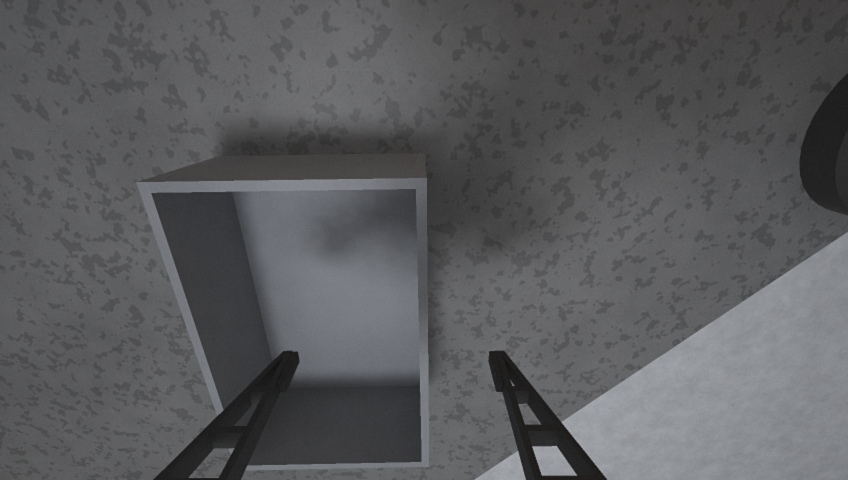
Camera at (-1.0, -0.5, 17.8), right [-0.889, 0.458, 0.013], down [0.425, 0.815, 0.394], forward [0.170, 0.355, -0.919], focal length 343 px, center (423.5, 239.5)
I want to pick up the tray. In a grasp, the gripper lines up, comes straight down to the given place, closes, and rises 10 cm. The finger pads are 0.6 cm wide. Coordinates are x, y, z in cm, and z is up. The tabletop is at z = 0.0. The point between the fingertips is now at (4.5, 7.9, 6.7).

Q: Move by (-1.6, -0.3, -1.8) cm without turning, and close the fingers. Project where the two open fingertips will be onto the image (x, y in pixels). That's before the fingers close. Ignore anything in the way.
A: (336, 310) and (510, 310)

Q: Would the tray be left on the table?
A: No
